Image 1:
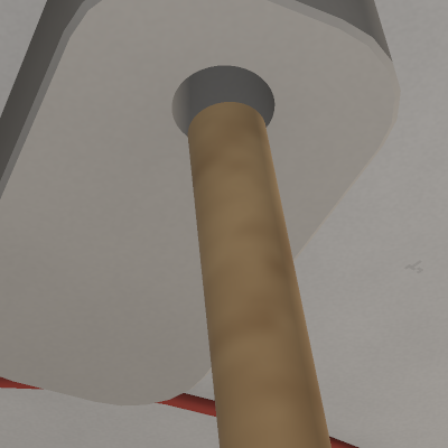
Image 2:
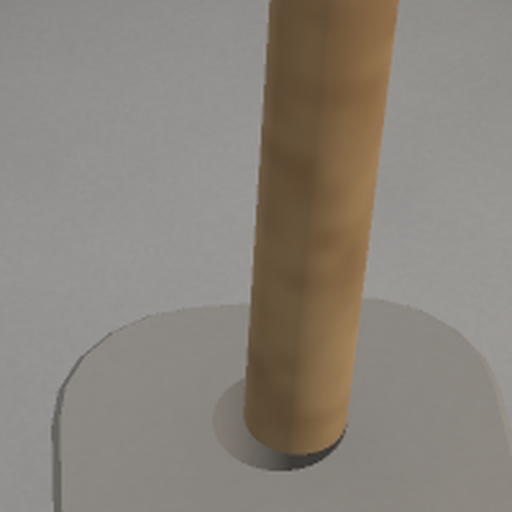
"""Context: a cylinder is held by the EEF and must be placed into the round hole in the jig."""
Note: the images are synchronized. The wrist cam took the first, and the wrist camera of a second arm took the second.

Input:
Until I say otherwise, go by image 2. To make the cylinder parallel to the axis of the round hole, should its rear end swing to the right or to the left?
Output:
Left
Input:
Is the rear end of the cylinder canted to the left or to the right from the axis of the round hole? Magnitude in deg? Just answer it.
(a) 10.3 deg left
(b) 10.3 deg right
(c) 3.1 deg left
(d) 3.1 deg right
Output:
d
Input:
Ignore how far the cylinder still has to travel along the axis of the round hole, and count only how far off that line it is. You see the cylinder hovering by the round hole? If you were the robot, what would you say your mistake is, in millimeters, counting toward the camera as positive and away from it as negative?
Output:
+1.2 mm
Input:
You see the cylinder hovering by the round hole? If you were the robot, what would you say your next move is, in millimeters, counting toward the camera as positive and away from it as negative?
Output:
-1.2 mm
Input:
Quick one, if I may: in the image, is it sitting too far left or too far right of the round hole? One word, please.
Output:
right
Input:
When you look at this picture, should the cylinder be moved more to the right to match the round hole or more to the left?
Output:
left
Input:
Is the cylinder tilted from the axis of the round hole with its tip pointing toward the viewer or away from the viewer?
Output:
Toward
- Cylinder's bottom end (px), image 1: (226, 133)
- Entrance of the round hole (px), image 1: (223, 107)
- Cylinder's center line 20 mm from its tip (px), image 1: (251, 290)
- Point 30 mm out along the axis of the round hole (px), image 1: (237, 360)
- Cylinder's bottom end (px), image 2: (295, 415)
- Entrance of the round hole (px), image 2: (279, 419)
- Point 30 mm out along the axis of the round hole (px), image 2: (281, 102)
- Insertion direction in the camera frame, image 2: [-0.02, 0.69, 0.72]
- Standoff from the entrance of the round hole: 1.9 mm
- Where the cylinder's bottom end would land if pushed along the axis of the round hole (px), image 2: (295, 432)
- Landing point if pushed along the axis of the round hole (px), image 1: (226, 121)
